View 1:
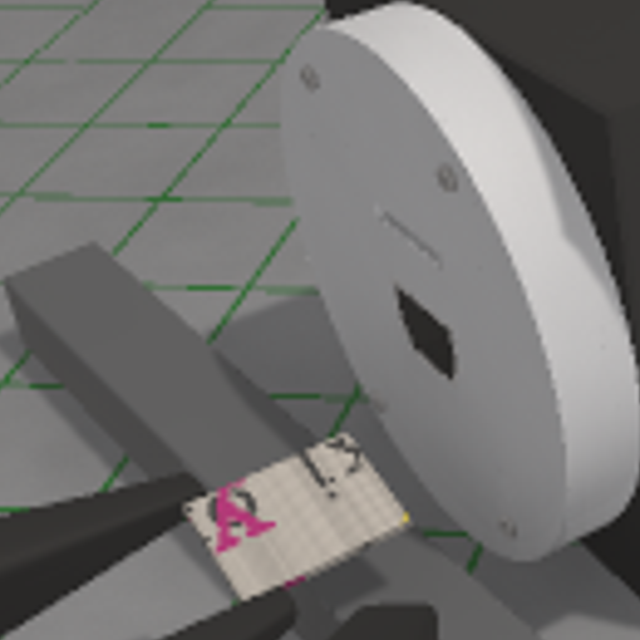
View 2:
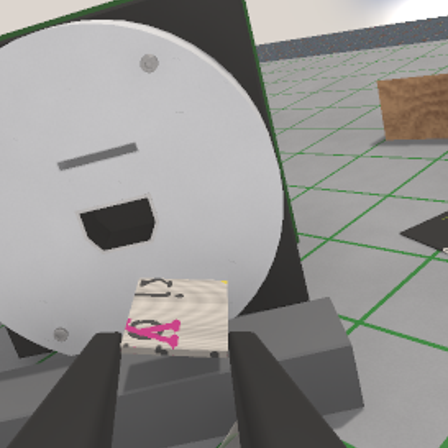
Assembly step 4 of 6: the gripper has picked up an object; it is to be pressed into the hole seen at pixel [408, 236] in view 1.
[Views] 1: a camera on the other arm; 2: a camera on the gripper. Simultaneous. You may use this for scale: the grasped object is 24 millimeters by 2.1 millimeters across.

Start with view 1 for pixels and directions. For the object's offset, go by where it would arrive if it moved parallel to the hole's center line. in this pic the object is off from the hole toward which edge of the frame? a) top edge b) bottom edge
b
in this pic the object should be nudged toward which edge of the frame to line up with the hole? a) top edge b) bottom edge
a
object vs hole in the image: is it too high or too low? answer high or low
low
